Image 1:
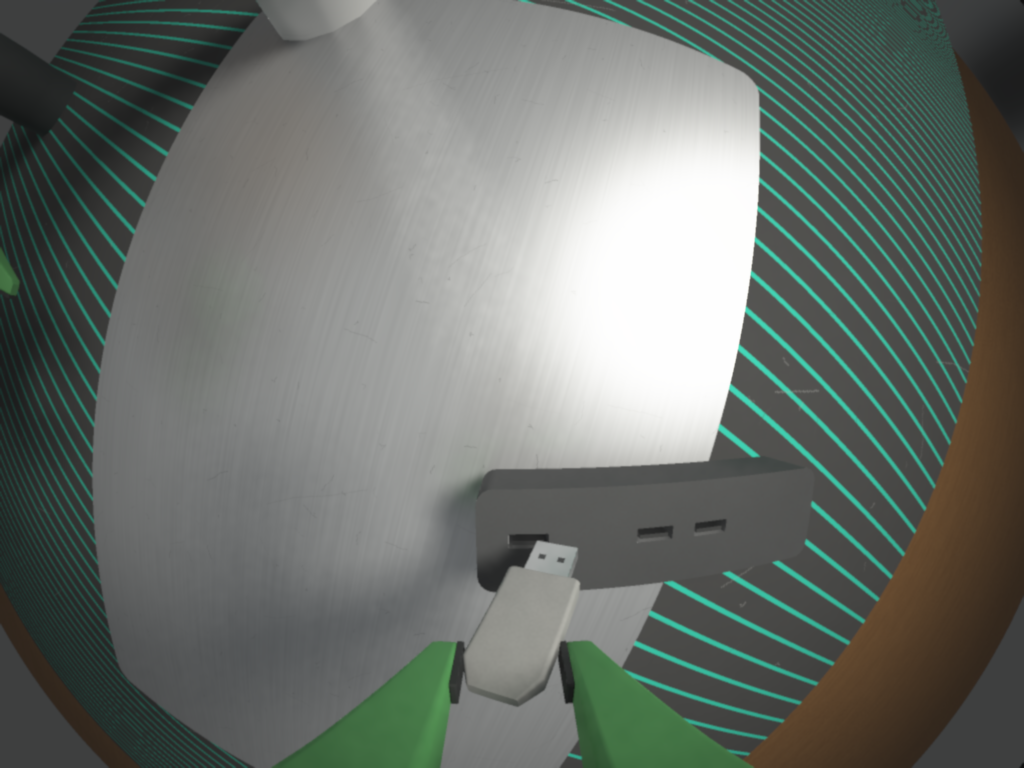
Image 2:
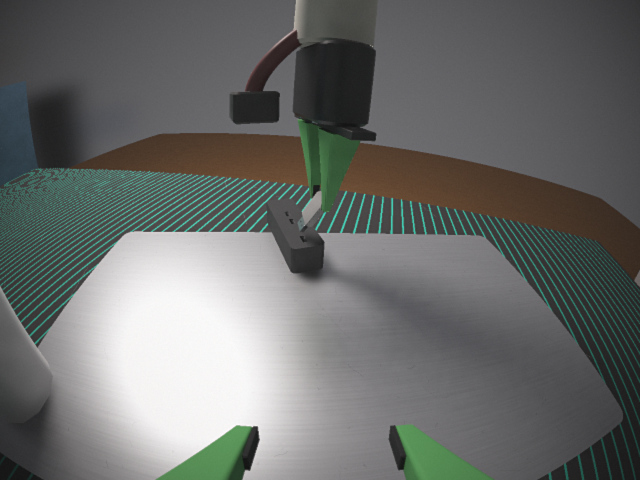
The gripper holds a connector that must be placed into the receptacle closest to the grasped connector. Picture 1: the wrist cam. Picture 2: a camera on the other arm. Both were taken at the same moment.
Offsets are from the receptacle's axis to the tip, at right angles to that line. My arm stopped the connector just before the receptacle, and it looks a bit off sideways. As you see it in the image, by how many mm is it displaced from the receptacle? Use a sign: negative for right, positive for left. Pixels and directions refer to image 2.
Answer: +3.4 mm
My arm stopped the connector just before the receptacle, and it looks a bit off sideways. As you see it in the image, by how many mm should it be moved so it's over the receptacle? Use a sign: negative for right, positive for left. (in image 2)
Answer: -3.4 mm
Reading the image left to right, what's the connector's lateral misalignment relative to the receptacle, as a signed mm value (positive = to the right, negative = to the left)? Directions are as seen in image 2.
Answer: -3.4 mm
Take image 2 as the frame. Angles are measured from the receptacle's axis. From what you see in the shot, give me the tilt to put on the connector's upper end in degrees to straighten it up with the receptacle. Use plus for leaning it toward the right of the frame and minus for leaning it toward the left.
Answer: -29°
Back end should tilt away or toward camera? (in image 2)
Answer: away
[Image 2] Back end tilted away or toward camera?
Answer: toward
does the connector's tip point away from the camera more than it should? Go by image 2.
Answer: yes
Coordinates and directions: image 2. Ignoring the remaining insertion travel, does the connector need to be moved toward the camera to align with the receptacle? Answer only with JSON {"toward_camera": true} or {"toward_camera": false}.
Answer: {"toward_camera": true}
